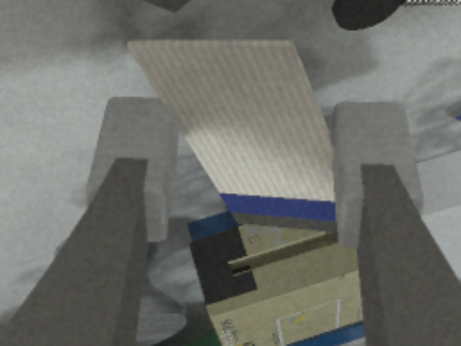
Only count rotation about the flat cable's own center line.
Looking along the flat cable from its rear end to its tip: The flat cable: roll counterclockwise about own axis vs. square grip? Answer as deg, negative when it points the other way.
-12.5

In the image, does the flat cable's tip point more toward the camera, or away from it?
away

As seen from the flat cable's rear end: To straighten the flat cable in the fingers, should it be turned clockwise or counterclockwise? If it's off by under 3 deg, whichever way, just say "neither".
counterclockwise

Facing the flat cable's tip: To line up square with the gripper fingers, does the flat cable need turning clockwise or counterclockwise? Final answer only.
clockwise

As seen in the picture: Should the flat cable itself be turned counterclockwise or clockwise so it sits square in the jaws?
counterclockwise
